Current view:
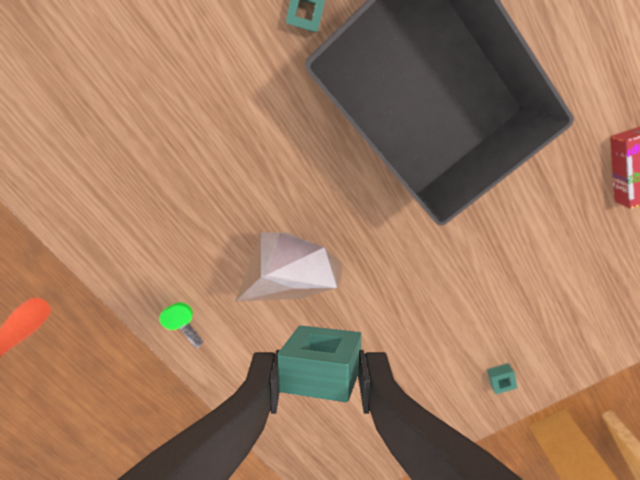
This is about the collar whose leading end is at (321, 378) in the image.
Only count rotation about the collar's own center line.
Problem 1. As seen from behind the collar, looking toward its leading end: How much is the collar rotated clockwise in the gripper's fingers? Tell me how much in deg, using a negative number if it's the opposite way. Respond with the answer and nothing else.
15
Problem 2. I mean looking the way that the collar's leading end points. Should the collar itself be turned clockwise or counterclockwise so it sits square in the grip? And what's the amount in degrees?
15° counterclockwise
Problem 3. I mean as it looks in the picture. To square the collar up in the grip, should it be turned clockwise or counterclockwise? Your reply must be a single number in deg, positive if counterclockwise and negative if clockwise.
15
